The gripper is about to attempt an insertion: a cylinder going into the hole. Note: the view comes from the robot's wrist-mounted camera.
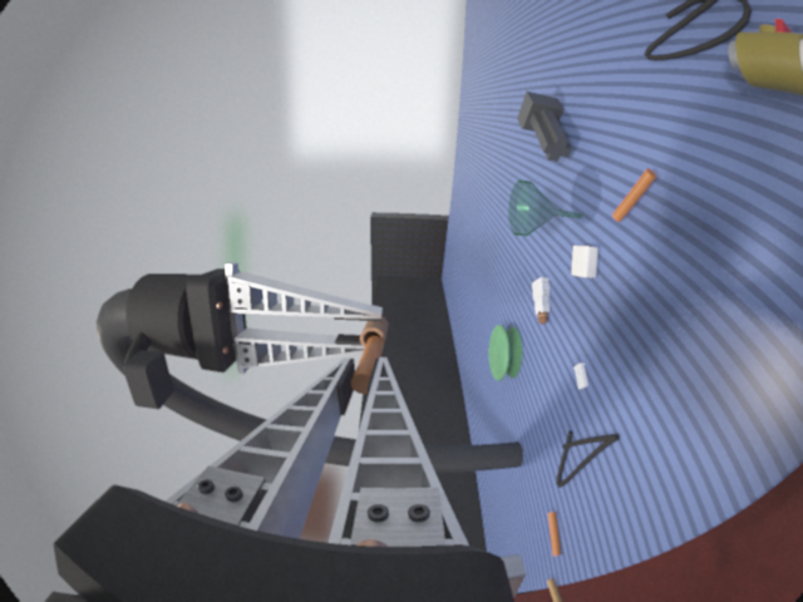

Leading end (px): (375, 343)
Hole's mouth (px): (372, 339)
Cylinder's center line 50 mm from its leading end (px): (364, 376)
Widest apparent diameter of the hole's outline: 18 px
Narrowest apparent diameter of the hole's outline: 16 px
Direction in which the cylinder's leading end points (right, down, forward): [0.01, -0.17, 0.99]
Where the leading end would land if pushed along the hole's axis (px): (375, 343)
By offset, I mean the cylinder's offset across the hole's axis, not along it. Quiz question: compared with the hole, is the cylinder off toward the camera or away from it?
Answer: Away from it
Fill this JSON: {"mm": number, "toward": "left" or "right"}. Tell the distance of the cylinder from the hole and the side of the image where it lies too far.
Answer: {"mm": 2.8, "toward": "right"}
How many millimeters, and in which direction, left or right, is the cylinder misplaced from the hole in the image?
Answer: 2.8 mm, right
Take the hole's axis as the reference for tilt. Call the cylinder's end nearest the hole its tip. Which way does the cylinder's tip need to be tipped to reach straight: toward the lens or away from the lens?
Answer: Toward the lens, by 5.1°.
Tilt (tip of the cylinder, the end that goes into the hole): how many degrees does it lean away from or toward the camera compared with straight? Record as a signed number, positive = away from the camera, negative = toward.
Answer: 5.1°
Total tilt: 5.1°
